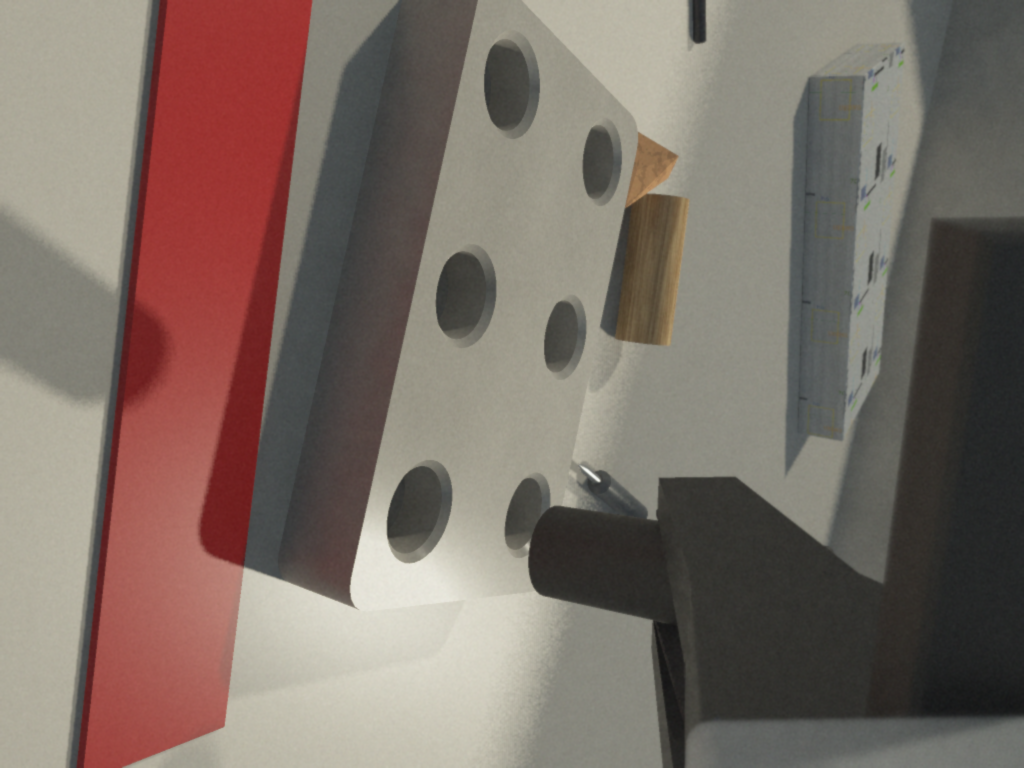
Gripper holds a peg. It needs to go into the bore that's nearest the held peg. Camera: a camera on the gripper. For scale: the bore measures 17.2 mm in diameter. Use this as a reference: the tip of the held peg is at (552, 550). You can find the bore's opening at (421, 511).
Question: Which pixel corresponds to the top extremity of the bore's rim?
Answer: (434, 468)
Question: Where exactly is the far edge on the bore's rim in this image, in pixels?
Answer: (444, 518)
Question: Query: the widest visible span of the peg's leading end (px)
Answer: 92 px
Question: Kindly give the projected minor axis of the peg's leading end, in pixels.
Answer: 45 px
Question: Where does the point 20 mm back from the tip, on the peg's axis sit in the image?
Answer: (656, 569)
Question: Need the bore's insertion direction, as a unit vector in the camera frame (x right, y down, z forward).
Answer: [-0.84, -0.16, 0.52]
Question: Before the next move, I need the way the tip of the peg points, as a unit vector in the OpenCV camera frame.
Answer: [-0.83, -0.05, 0.55]
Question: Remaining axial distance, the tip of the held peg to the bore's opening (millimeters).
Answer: 28.8 mm
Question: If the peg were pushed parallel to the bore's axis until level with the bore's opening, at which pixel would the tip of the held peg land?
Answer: (424, 512)
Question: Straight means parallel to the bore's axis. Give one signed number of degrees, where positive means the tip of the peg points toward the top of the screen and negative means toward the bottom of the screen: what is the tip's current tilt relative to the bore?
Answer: -5
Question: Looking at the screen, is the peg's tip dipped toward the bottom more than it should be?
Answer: Yes
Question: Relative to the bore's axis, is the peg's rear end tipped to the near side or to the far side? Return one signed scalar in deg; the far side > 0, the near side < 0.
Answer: -4
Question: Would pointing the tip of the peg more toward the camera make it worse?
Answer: No
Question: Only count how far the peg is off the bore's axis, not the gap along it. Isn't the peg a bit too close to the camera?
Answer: No
